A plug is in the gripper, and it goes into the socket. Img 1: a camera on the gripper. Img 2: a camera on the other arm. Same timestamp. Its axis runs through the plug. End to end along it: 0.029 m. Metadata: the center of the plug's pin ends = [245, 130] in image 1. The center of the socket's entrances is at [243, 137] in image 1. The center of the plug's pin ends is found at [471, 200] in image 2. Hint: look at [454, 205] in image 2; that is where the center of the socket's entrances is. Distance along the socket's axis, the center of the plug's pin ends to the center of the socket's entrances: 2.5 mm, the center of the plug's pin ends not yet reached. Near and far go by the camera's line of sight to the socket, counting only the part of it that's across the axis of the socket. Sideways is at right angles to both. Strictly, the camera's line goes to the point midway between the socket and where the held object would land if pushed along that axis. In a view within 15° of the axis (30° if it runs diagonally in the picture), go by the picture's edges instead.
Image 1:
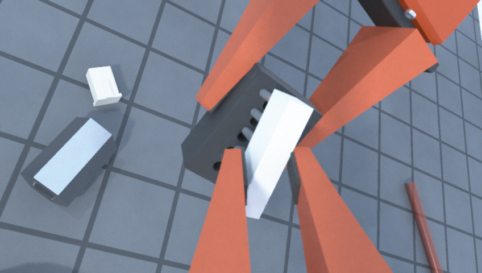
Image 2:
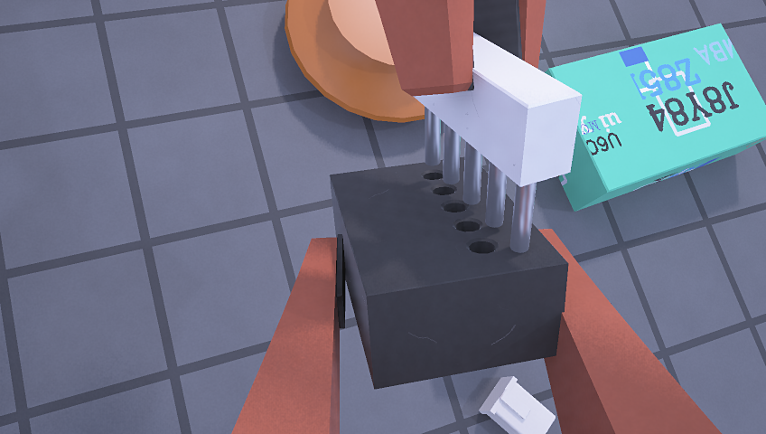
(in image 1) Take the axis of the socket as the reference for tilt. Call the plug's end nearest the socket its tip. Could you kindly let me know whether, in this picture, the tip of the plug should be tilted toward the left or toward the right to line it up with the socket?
The tip should be tilted toward the right.

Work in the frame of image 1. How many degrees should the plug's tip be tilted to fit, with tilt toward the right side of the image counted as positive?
7°

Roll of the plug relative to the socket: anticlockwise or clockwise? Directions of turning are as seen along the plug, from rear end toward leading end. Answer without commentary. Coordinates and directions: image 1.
anticlockwise

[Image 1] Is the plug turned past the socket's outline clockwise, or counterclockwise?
counterclockwise

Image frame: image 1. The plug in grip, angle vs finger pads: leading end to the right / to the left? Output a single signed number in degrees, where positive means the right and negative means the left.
-15

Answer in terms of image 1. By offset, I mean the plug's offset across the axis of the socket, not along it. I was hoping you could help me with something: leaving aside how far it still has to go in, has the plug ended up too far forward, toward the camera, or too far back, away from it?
forward

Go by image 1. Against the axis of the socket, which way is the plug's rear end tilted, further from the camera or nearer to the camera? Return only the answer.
nearer

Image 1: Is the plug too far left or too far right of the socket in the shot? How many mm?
Right, 1.9 mm

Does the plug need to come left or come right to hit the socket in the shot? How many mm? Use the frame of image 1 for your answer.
Left, 1.9 mm

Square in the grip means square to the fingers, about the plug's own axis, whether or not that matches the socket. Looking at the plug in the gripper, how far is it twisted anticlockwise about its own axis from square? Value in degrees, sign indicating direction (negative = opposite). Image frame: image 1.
-26
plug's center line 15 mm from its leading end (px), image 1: [259, 146]
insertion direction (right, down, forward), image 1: [-0.21, -0.46, 0.86]
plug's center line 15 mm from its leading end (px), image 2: [474, 129]
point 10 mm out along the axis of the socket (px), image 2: [454, 158]
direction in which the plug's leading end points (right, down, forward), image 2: [0.04, 0.82, 0.57]
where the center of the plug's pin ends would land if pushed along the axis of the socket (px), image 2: [471, 212]
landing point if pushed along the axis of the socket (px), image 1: [244, 128]

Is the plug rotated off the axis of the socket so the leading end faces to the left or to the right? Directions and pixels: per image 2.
left

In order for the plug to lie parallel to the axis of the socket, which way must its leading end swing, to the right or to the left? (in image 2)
right
